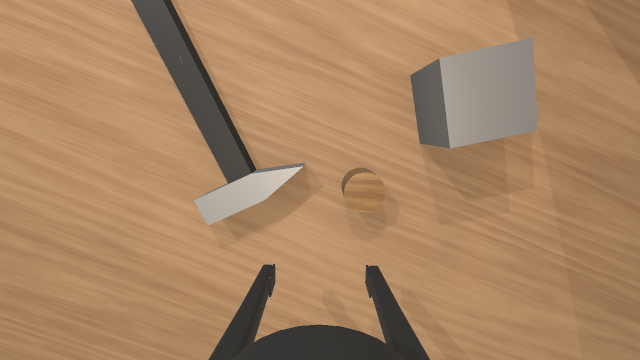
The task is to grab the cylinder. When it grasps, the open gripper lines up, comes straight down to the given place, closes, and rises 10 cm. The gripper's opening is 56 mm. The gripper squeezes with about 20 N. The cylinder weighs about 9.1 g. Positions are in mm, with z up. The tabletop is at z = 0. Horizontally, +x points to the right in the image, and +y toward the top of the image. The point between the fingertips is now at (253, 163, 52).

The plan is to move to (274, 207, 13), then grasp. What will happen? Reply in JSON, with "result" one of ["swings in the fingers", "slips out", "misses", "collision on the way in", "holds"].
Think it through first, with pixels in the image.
Open fingertips: (310, 189) and (386, 189)
Their height above the table: 13 mm
Way in: clear.
The fingers overlap it by 10 mm from their tips.
Width at the pads: 28 mm
Once gripped, the pads press on it head-on.
Weight: about 9.1 g
Center of mass: (362, 189), 0 mm horizontally from the middle of where it's gripped
The pads can hold that.
Answer: {"result": "holds"}
